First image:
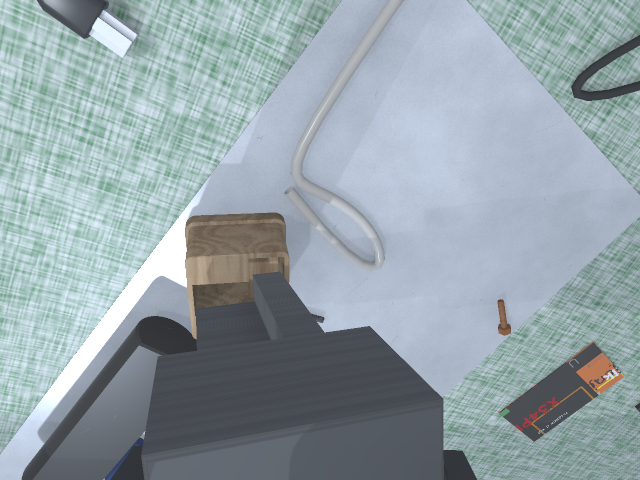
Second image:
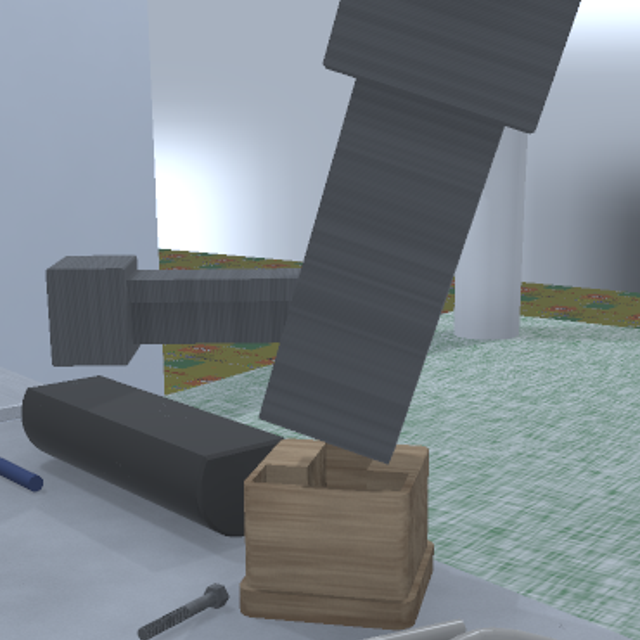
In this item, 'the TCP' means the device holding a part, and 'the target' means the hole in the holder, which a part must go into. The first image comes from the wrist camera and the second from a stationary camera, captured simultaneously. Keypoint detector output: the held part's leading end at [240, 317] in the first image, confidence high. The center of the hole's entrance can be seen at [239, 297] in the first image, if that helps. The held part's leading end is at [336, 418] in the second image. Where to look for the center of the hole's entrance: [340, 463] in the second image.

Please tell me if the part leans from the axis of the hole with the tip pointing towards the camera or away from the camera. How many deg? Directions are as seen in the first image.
18 degrees away
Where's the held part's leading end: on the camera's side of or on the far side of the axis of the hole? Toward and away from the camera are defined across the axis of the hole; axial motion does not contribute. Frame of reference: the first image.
Far side
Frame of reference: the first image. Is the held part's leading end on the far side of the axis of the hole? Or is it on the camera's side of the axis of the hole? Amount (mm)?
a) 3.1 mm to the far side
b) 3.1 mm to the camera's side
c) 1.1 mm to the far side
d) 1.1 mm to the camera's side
c
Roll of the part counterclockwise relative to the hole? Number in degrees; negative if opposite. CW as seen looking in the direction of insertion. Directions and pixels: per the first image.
1
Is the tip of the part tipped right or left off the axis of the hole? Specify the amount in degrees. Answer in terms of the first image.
4 degrees left
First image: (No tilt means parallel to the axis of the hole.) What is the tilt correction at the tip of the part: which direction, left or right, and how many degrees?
Right, 4°
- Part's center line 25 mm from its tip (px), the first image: [246, 337]
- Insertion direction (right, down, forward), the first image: [-0.17, -0.47, 0.87]
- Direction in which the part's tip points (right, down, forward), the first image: [-0.25, -0.17, 0.95]
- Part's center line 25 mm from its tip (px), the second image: [360, 341]
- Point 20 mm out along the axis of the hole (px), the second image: [339, 398]
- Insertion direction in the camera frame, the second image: [0.01, 0.97, 0.26]
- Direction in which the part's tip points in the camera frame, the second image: [-0.27, 0.88, 0.38]
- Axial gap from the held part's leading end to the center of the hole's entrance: 14.0 mm
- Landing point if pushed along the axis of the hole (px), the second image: [336, 463]
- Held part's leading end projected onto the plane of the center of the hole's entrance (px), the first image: [239, 299]
